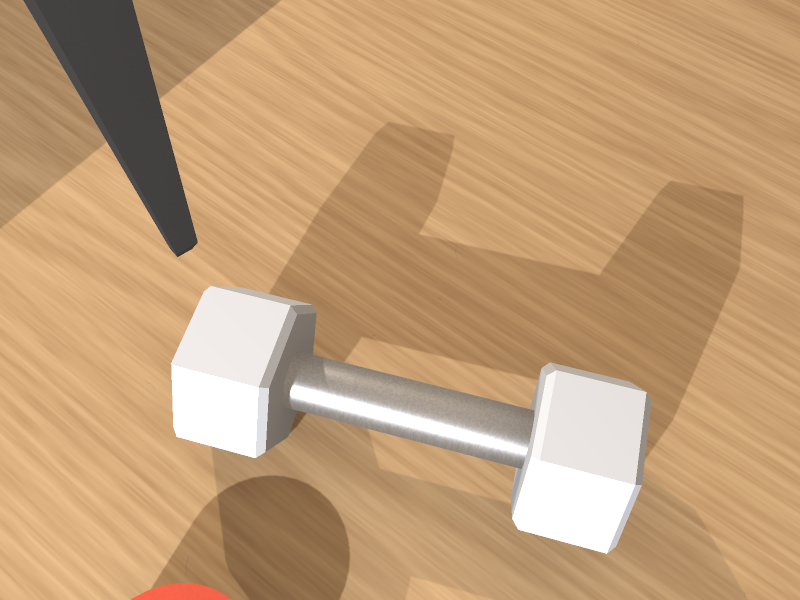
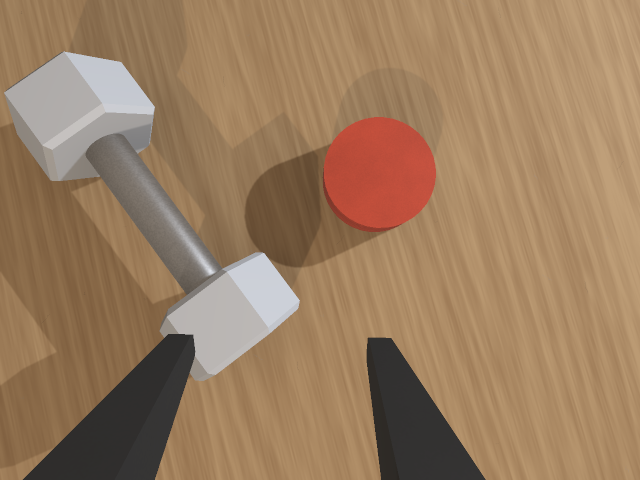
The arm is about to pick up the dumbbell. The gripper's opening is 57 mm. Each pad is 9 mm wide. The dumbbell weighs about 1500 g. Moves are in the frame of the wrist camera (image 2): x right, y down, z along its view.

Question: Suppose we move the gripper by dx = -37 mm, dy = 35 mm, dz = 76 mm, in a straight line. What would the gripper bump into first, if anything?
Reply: Nothing
